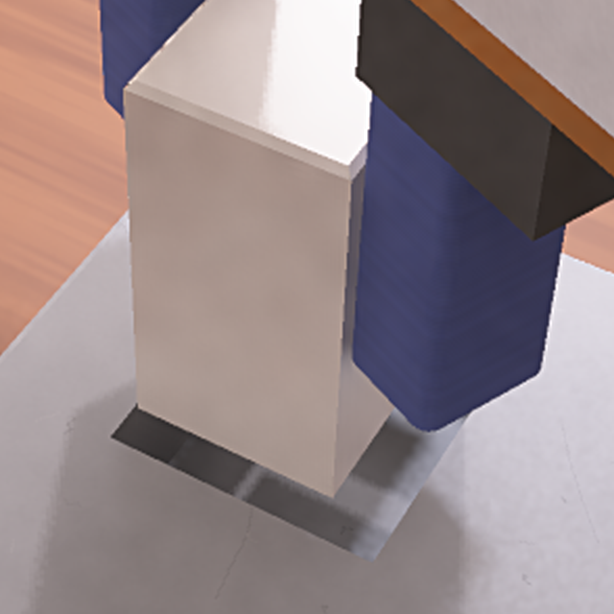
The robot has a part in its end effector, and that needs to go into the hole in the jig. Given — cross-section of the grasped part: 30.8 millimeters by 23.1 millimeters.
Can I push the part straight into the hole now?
Yes. It's lined up and straight, so push it straight in.

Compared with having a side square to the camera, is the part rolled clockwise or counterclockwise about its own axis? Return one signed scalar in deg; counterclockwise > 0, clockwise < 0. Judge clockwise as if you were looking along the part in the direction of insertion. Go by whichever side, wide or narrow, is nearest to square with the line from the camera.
-27

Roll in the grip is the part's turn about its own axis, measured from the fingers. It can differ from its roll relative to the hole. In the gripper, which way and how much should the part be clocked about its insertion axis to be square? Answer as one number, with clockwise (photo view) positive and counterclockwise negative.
25°

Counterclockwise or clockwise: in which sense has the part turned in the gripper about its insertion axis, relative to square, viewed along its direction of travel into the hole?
Counterclockwise

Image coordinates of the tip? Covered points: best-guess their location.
[305, 358]

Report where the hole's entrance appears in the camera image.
[328, 373]

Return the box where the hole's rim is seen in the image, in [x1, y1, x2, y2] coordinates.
[109, 210, 535, 562]

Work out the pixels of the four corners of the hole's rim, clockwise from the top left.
[291, 210], [535, 312], [372, 562], [109, 437]

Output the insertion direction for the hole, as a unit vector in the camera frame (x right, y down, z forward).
[0.00, 0.70, 0.72]

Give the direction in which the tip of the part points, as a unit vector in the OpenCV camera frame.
[0.00, 0.70, 0.71]

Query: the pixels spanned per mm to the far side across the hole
7.2

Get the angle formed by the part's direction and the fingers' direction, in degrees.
0

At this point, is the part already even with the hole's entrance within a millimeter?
Yes

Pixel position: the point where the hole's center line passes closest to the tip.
[328, 372]

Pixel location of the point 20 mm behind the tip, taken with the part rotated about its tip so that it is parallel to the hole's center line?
[312, 228]

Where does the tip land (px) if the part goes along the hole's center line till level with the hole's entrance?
[305, 360]

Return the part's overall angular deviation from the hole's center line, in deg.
0
